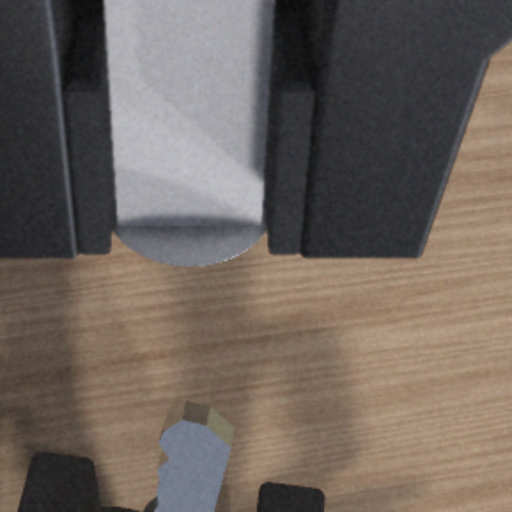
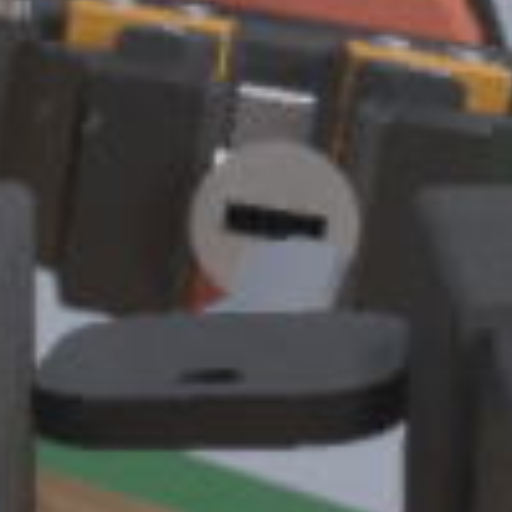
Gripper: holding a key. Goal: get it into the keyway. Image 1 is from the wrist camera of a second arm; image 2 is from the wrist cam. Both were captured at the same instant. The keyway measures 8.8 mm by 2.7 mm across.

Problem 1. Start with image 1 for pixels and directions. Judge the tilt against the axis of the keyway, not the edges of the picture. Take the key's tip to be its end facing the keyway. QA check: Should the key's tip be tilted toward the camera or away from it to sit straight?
The tip should be tilted 5° away from the camera.
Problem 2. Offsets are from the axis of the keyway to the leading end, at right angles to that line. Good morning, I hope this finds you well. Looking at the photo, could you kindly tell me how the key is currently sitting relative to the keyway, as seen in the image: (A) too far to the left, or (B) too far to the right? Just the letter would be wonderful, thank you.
B
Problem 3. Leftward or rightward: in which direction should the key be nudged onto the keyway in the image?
Leftward
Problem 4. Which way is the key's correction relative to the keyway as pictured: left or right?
Left
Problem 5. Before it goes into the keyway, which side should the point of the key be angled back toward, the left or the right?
It should be angled back toward the left.
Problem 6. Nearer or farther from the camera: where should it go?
farther
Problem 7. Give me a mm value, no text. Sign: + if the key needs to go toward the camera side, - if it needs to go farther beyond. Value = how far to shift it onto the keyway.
-1.3
